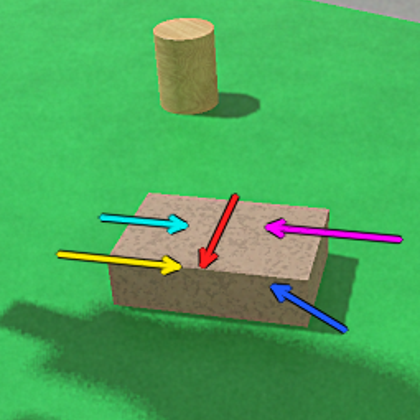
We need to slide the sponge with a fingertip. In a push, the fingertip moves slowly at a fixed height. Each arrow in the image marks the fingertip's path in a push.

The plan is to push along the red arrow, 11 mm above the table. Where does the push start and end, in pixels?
From [235, 196] to [203, 264]

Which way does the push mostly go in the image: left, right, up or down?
down

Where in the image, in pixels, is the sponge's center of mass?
[223, 255]

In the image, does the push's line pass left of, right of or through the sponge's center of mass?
Left of it

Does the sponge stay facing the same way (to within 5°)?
No
